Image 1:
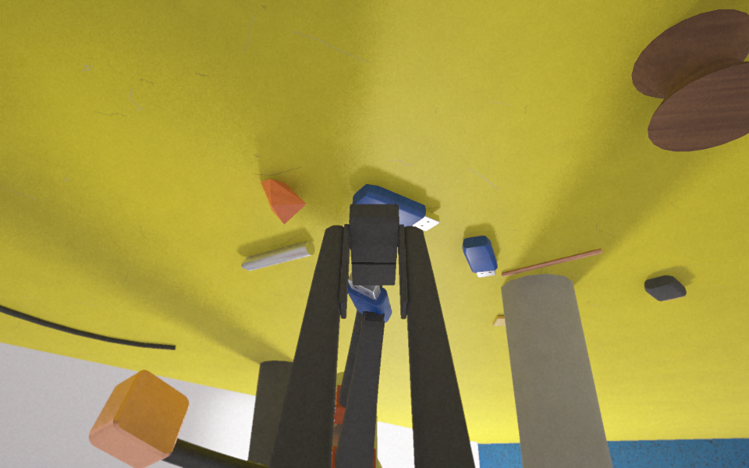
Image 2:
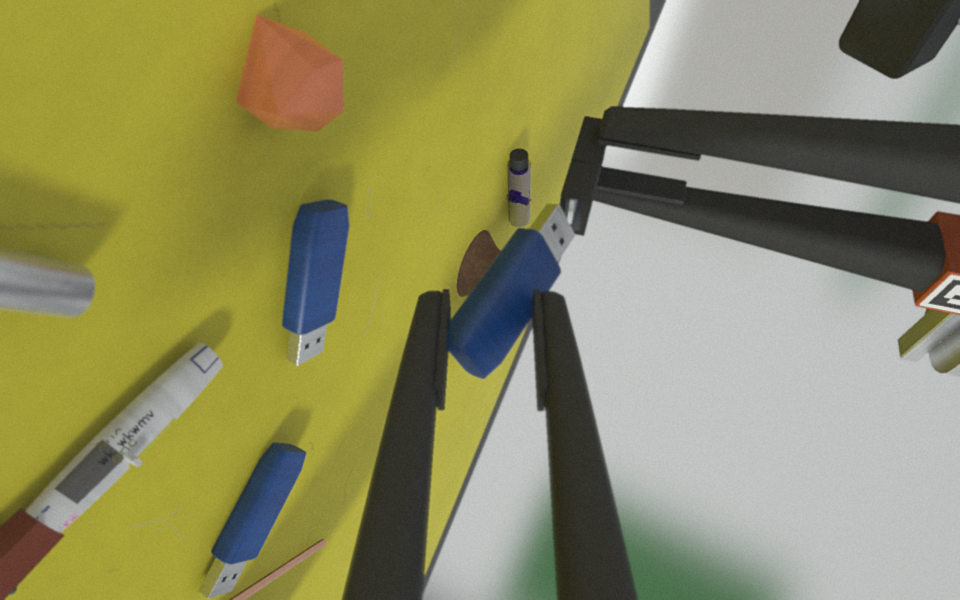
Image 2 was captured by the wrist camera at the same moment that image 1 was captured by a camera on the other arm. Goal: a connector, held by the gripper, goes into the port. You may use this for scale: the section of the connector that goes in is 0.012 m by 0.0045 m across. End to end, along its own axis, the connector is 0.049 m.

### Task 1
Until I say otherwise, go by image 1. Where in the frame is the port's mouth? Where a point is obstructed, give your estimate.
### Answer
[373, 276]
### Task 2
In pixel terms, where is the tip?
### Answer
[362, 281]
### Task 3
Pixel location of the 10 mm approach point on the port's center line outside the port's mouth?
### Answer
[373, 290]
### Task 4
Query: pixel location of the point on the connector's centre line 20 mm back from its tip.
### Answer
[368, 295]
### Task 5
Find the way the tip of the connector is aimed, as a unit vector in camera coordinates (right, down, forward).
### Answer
[-0.10, -0.41, -0.91]
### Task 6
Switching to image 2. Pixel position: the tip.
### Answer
[561, 219]
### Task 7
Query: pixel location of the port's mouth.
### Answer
[573, 214]
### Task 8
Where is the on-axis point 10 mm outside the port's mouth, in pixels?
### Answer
[566, 240]
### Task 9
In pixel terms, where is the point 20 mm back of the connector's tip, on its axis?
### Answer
[524, 272]
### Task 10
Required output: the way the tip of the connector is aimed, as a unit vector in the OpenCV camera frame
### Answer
[0.54, -0.75, 0.38]
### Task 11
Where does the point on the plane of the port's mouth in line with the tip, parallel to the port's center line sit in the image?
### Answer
[566, 202]
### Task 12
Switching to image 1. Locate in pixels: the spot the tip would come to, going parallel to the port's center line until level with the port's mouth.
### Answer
[362, 271]
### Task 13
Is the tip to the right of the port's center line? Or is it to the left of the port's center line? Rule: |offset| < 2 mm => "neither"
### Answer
Left
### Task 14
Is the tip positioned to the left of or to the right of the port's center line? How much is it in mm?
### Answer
Left, 4 mm
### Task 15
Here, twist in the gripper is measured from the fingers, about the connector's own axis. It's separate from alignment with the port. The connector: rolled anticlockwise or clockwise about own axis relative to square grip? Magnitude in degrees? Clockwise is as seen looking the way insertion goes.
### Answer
Anticlockwise, 33 deg
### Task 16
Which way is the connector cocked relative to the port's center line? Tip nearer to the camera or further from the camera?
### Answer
Nearer
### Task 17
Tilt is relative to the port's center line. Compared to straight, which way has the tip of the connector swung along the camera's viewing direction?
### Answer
Toward the camera
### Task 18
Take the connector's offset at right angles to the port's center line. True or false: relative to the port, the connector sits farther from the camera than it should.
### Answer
True
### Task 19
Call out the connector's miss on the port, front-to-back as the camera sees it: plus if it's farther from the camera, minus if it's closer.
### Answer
+2 mm
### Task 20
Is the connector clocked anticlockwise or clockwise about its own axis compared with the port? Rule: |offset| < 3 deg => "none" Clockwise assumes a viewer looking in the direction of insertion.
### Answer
Anticlockwise
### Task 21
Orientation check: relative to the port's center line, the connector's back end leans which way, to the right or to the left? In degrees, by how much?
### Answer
Right, 6 deg
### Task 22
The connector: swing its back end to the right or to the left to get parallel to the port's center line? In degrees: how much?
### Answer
Left, 6 deg
